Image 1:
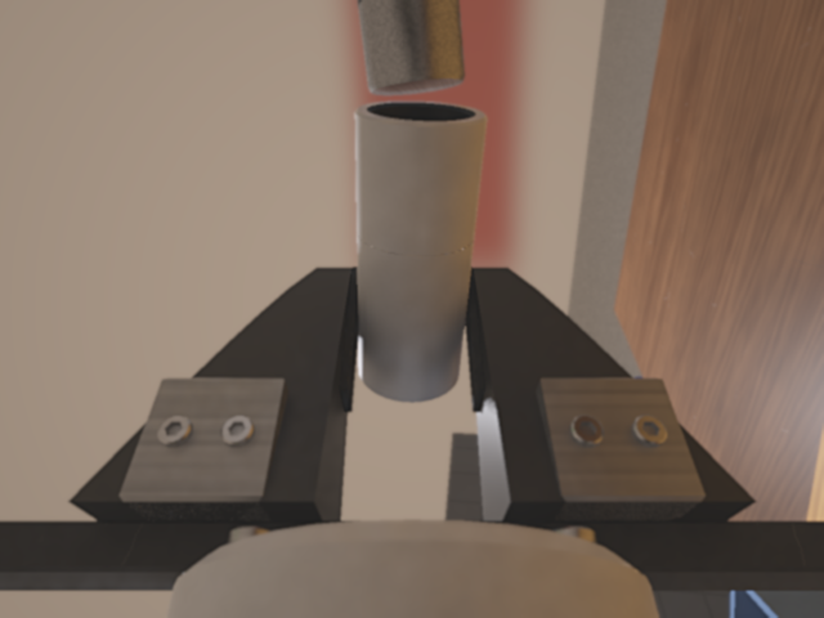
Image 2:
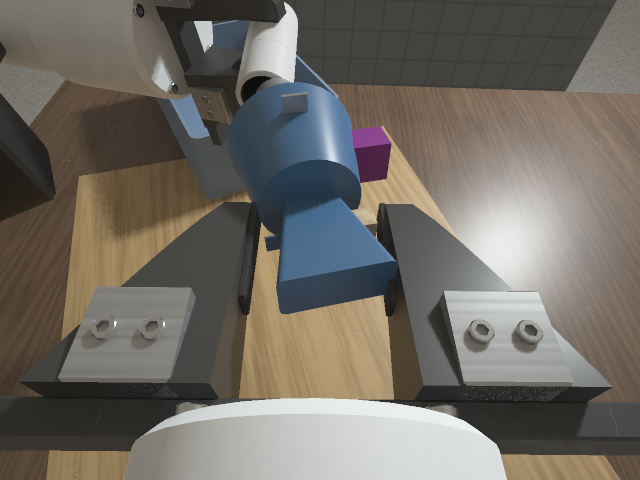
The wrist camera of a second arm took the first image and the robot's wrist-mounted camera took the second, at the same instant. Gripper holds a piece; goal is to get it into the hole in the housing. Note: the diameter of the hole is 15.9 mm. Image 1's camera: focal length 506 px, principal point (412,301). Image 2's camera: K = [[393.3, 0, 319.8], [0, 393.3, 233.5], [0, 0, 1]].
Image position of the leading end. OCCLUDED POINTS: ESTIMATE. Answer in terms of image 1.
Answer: (417,87)
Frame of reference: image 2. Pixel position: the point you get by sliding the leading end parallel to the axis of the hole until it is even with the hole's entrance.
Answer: (277,94)
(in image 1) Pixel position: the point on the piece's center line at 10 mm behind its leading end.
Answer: (410,19)
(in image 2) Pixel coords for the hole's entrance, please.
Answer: (264,96)
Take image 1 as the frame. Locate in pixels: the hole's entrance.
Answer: (421,110)
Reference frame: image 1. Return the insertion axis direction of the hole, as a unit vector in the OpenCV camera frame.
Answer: [-0.04, 0.87, 0.50]
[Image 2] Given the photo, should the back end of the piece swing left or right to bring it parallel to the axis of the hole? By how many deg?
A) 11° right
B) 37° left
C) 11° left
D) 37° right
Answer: C
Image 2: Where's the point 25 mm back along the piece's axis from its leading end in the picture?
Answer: (288,136)
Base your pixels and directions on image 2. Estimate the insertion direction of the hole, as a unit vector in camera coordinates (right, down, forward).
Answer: [0.01, -0.83, 0.56]
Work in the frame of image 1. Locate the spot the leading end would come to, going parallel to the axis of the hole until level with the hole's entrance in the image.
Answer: (416,105)
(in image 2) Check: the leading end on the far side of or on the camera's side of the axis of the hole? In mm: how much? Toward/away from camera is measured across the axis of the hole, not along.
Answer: 2.2 mm to the camera's side
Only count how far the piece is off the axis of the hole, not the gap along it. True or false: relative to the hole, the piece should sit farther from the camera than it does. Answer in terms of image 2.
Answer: True
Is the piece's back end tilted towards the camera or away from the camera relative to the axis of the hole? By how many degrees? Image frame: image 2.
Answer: 13° towards
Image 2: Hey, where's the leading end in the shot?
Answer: (276,98)
